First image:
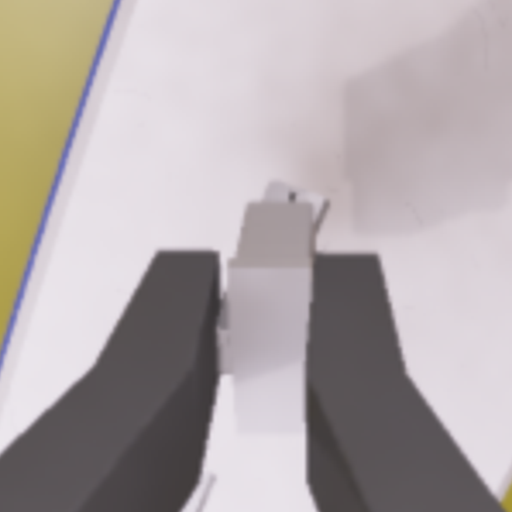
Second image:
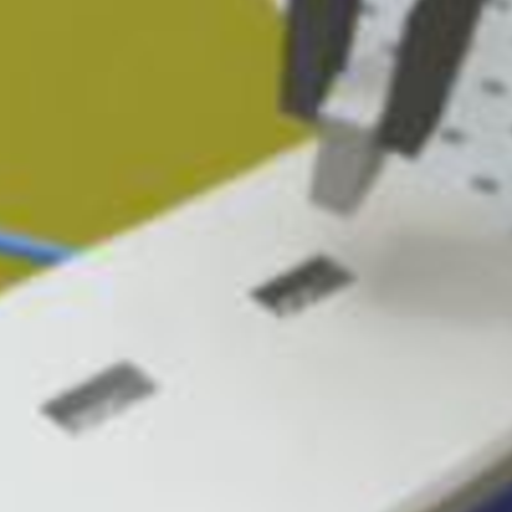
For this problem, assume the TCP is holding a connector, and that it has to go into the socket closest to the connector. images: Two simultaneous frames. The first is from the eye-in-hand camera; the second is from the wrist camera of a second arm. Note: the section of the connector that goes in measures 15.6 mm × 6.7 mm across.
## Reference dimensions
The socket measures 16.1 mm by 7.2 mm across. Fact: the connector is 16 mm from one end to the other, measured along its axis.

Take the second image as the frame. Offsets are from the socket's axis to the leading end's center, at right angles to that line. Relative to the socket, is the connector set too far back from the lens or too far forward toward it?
Too far back from the lens, 5 mm.
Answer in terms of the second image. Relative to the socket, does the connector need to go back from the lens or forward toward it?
Forward toward the lens, 5 mm.
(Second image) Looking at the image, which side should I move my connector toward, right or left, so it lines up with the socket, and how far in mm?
Left, 3 mm
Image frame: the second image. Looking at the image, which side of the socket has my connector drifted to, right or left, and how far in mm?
Right, 3 mm
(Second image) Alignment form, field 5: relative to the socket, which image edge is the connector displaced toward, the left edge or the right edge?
Right edge
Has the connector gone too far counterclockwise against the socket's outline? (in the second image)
Yes
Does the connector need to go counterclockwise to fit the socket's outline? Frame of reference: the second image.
No
